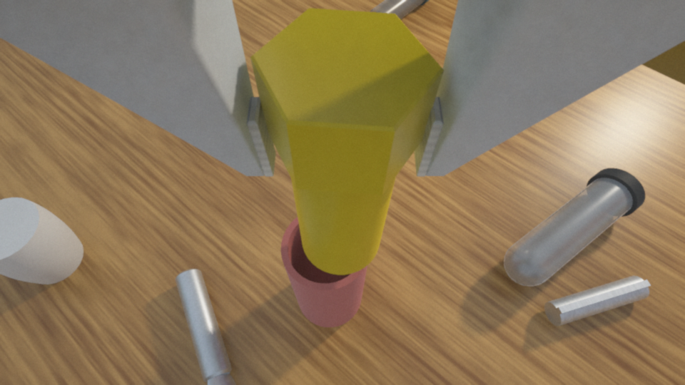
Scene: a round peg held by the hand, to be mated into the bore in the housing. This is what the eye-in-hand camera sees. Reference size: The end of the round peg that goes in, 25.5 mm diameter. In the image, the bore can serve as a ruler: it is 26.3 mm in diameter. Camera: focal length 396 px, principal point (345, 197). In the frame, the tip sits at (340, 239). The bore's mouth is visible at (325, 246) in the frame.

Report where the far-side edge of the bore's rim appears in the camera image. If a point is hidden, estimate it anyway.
(324, 212)
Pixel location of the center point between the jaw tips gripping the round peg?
(345, 165)
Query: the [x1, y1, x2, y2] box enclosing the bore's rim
[287, 212, 363, 283]
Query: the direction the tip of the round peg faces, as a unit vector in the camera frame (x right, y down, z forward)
[-0.02, 0.51, 0.86]
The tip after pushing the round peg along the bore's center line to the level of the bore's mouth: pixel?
(340, 247)
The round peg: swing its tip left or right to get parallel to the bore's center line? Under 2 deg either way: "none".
none
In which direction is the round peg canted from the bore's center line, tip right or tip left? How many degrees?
1 deg left
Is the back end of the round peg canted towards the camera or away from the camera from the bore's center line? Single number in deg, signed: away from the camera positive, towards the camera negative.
+2
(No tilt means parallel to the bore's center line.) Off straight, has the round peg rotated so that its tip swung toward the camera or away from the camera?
Toward the camera
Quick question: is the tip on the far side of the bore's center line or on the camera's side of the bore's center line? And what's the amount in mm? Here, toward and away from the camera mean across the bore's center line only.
0.8 mm to the camera's side
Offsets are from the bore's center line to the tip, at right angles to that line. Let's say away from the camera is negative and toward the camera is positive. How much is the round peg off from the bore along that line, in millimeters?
+0.8 mm
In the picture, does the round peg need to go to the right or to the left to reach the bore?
It needs to go to the left.
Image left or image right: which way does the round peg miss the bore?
Image right
